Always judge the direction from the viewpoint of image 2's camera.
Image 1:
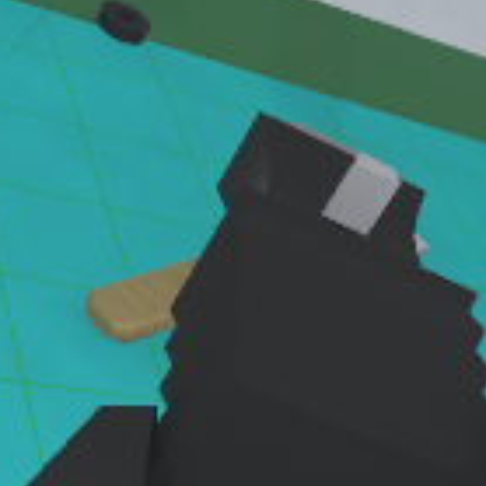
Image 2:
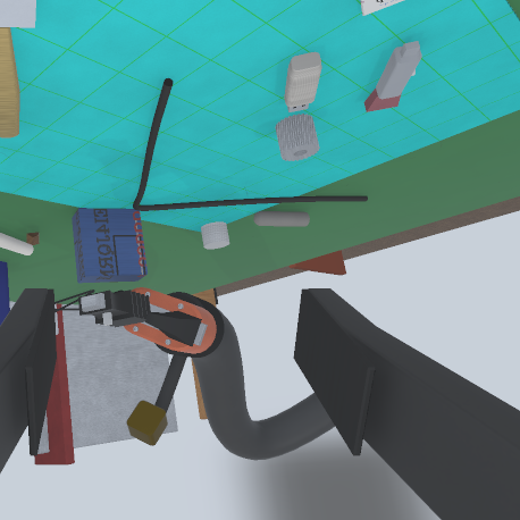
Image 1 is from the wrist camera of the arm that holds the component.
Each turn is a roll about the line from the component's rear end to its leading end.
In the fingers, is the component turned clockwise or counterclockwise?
Counterclockwise
